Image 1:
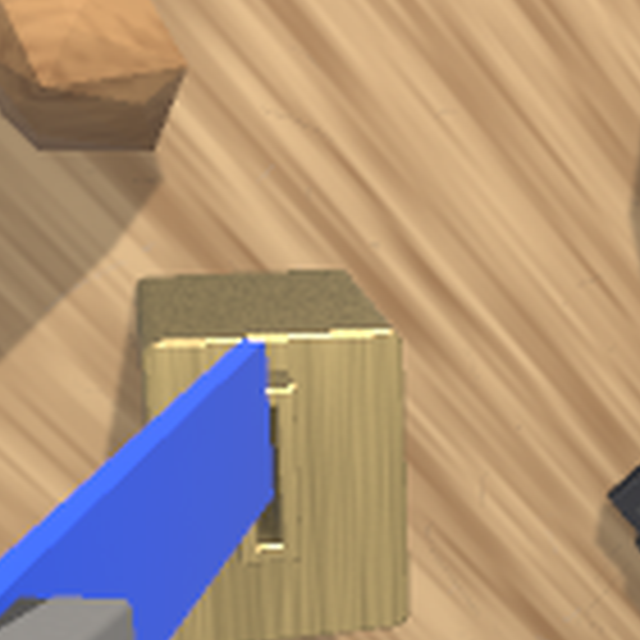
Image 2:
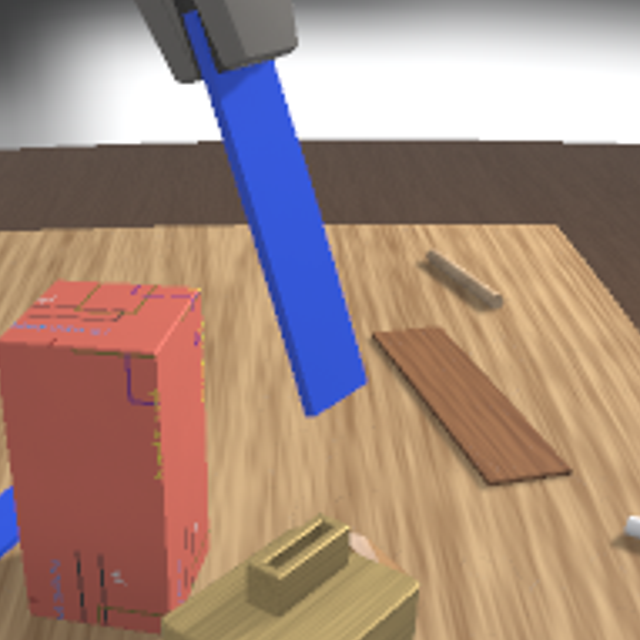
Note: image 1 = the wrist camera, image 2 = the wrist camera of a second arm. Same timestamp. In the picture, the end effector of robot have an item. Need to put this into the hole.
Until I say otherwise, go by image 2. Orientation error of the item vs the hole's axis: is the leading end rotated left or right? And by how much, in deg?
16° right

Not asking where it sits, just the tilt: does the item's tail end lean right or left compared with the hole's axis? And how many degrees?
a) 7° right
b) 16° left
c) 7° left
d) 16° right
b

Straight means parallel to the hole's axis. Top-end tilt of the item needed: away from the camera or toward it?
The top end needs tilting 11° toward the camera.

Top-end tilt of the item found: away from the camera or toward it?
The top end is tilted 11° away from the camera.

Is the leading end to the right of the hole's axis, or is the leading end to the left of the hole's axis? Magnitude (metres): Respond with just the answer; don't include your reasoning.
0.007 m right

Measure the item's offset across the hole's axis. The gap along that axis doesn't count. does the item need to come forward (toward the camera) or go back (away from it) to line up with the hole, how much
forward, 15 mm

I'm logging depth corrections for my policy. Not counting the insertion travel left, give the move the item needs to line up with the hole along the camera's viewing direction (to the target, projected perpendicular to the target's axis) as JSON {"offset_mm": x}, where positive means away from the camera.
{"offset_mm": -15}

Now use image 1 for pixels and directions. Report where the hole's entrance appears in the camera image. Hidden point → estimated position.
[267, 478]

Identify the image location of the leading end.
[258, 418]

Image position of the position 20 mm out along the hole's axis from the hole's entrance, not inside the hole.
[282, 524]

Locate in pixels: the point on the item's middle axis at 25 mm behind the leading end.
[199, 486]

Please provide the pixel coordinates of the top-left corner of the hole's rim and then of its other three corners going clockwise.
[251, 409], [276, 407], [282, 544], [259, 546]

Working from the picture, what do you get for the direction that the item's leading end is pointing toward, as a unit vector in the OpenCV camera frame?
[0.01, -0.28, 0.96]

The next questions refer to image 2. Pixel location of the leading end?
[337, 400]

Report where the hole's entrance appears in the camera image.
[300, 543]

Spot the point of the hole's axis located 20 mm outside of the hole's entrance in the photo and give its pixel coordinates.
[301, 464]

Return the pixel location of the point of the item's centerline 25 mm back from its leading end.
[306, 290]

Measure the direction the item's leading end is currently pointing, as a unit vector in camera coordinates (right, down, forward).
[0.30, 0.93, 0.22]

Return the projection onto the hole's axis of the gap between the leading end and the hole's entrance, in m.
0.027

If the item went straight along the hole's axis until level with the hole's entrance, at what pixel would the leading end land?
[333, 507]

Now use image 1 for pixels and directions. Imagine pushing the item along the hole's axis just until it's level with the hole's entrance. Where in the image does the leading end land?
[239, 365]

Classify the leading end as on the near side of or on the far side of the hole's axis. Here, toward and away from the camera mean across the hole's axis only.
near side

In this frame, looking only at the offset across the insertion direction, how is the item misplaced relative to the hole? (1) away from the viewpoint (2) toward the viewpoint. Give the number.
2
